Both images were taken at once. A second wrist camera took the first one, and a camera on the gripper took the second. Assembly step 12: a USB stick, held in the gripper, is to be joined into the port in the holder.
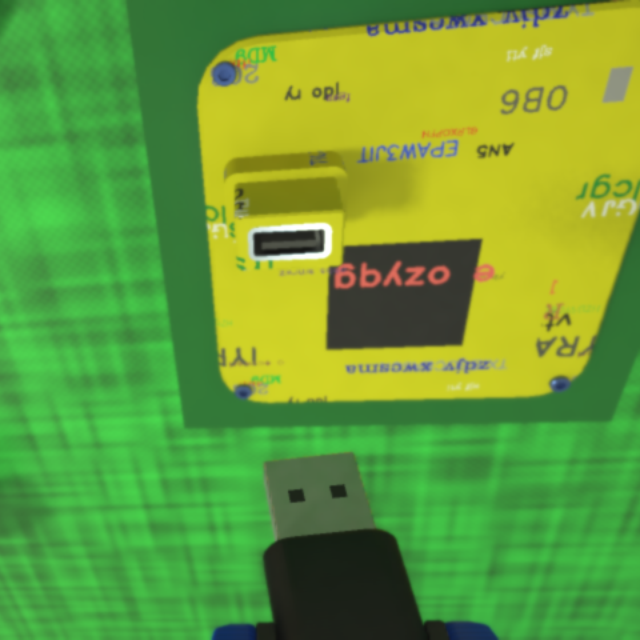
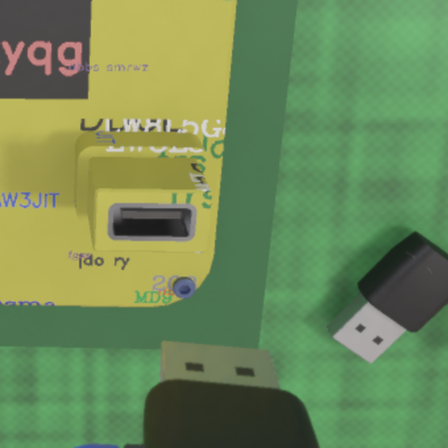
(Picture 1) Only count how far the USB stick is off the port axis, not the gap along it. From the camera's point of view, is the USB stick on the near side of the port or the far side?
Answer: The far side.
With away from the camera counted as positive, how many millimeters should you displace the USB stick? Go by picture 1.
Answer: -6.6 mm
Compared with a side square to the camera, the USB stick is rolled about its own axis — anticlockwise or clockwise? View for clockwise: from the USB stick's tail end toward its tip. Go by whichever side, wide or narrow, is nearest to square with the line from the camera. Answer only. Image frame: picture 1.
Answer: Clockwise
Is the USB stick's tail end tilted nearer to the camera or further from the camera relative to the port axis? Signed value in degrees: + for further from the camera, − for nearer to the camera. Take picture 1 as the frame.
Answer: 9
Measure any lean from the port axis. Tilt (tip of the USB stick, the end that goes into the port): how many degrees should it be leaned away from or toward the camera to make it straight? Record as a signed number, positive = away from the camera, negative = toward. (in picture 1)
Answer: 9°
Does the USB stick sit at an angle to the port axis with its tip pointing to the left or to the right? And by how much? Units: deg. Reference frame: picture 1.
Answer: Left, 7°
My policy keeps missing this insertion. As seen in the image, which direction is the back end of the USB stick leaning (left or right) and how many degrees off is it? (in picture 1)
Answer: Right, 7 degrees
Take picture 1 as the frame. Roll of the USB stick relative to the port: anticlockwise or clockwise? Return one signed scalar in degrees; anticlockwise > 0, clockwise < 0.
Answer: 0
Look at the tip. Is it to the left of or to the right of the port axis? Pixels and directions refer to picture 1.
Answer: Left
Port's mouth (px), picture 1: [289, 242]
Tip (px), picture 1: [307, 464]
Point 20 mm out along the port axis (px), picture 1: [296, 310]
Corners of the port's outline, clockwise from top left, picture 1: [252, 232], [326, 227], [325, 253], [253, 256]
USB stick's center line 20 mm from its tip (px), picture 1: [343, 614]
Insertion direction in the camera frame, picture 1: [0.09, -0.62, 0.78]
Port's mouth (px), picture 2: [151, 222]
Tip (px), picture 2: [213, 362]
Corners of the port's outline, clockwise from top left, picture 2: [113, 207], [192, 208], [189, 236], [112, 235]
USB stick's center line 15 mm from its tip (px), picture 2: [227, 438]
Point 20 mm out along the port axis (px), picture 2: [171, 289]
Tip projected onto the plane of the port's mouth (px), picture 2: [156, 185]
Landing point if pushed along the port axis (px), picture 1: [287, 273]
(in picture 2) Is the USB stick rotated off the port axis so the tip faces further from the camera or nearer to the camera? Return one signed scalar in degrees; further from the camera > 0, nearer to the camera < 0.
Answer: 10
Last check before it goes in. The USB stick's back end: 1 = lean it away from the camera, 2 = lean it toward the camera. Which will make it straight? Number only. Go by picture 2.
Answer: 1
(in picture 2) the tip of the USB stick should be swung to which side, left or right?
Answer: left
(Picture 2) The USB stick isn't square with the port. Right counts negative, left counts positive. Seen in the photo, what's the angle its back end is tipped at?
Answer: 4°
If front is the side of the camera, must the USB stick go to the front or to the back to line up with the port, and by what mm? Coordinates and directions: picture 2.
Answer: To the back, 6.3 mm.
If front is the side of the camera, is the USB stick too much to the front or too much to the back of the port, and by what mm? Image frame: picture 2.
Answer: Too much to the front, 6.3 mm.
